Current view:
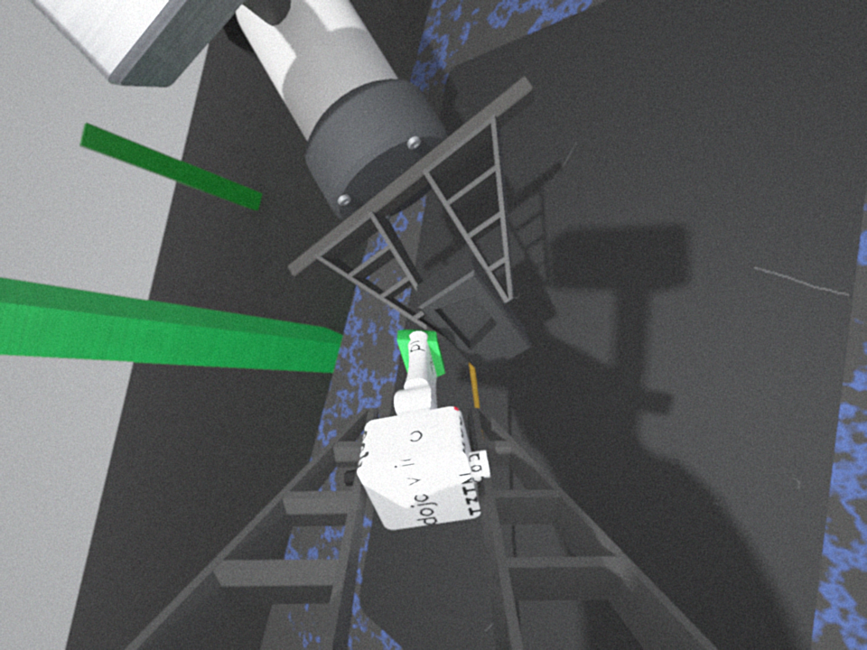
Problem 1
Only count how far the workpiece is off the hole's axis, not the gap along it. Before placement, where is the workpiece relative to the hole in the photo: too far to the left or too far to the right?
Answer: It's too far to the left.
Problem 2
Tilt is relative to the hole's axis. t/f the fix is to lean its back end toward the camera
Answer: false
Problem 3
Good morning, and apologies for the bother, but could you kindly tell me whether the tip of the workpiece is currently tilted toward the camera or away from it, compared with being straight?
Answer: Away
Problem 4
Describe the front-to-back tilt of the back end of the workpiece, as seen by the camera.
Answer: Leaning toward the camera
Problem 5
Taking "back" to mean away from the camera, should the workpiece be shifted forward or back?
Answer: forward
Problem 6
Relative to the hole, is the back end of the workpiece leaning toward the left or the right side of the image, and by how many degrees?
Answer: Toward the left side, 2 degrees
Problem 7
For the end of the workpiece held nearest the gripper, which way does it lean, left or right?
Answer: left
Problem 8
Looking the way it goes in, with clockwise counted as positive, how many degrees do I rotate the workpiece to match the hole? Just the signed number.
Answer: -24
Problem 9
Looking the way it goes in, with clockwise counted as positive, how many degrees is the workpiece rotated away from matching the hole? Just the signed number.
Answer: +24
